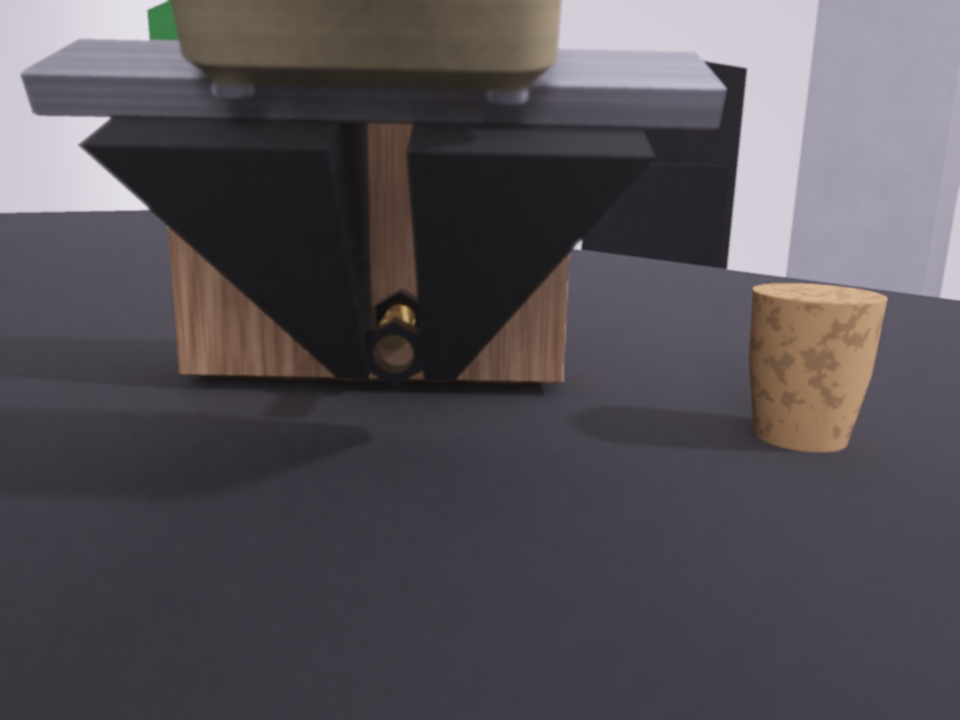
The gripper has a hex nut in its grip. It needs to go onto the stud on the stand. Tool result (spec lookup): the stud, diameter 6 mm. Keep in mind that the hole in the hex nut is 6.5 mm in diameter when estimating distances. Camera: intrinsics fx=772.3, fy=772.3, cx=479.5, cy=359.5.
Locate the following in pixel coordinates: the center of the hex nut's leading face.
(397, 347)
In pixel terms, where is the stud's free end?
(391, 335)
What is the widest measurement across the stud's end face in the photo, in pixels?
32
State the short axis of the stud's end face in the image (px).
30
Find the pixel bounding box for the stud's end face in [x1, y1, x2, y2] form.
[375, 319, 407, 350]
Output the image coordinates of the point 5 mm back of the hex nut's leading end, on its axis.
(393, 354)
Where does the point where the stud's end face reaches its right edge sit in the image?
(407, 335)
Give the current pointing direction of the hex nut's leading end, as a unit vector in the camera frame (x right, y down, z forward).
[0.00, -0.25, 0.97]
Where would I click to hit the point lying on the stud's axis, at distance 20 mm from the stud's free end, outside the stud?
(377, 362)
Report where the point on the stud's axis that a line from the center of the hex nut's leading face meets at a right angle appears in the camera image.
(386, 345)
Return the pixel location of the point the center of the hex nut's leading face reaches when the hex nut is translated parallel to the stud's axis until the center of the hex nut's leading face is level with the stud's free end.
(401, 336)
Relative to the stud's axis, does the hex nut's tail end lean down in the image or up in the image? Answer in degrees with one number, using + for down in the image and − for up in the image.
0.0
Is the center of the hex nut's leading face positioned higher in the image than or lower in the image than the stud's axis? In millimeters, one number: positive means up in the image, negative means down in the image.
-0.3
